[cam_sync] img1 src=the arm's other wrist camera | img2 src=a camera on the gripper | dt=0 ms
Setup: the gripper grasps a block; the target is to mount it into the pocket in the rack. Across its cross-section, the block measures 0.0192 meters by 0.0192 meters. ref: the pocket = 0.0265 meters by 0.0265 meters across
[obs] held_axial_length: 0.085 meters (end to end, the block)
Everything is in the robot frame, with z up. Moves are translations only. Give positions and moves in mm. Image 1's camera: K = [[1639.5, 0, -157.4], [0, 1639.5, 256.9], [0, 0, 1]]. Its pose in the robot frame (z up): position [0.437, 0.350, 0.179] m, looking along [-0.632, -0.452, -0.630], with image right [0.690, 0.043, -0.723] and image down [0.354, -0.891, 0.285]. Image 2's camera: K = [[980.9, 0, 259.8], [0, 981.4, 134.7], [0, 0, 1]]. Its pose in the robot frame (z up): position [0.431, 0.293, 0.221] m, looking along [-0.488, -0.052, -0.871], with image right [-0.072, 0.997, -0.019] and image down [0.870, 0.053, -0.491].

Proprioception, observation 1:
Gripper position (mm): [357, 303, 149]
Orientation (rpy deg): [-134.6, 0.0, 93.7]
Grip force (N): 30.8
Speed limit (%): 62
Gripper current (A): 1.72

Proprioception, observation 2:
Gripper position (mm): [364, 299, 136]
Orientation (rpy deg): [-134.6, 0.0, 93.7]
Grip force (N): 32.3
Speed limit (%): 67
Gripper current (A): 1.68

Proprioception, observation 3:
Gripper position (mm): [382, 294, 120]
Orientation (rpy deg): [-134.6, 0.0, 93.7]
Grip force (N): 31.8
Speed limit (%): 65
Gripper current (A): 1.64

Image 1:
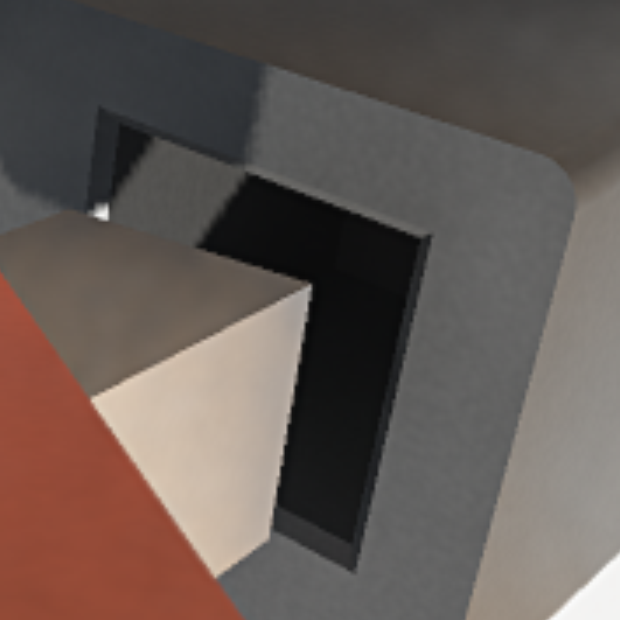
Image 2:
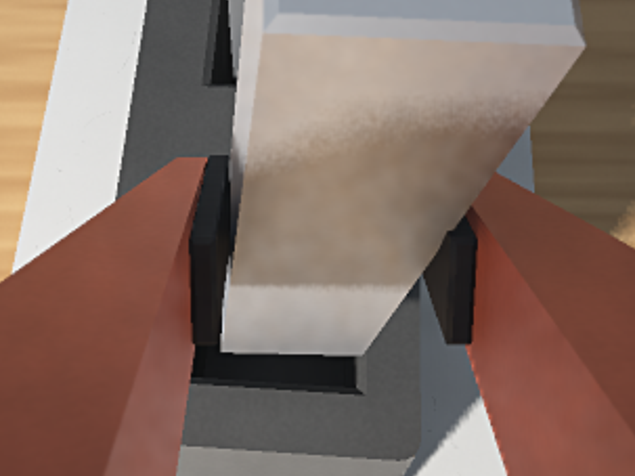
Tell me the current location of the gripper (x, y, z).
[382, 294, 120]

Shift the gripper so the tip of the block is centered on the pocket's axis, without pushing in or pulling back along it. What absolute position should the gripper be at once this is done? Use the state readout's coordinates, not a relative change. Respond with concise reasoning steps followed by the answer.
Now at [382, 294, 120]
Move by [-3, -3, 0]
x: 382 - 3 = 379
y: 294 - 3 = 291
z: 120 + 0 = 120
Answer: [379, 291, 120]

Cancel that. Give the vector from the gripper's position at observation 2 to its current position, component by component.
[18, -5, -16]
